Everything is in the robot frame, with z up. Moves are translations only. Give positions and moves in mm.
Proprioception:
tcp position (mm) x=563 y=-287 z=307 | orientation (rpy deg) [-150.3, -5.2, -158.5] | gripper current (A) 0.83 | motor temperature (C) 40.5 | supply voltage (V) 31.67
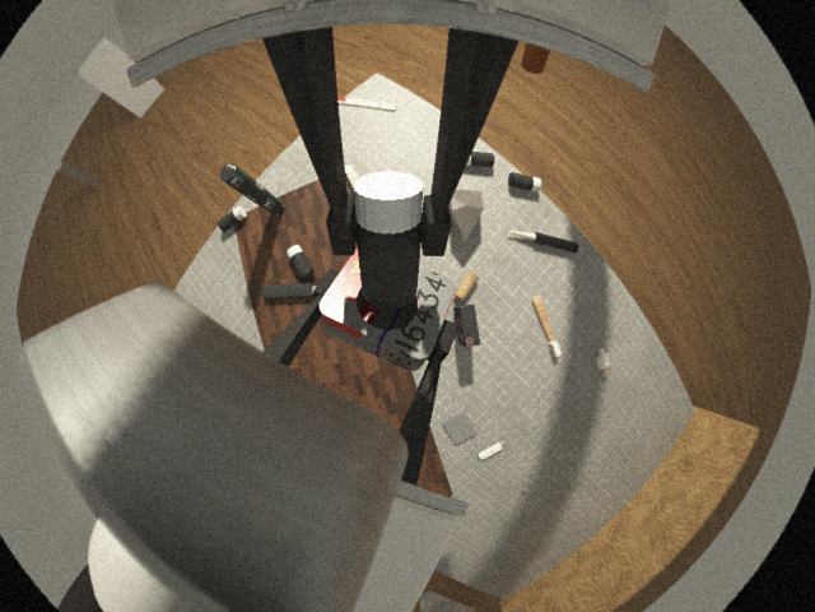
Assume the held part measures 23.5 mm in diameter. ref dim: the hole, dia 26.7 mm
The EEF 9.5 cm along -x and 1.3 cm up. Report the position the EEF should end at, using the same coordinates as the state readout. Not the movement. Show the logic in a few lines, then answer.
Now at x=563 y=-287 z=307
Move by x=-95 y=0 z=13
x: 563 - 95 = 468
y: -287 + 0 = -287
z: 307 + 13 = 320
Answer: x=468 y=-287 z=320

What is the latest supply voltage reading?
31.67 V
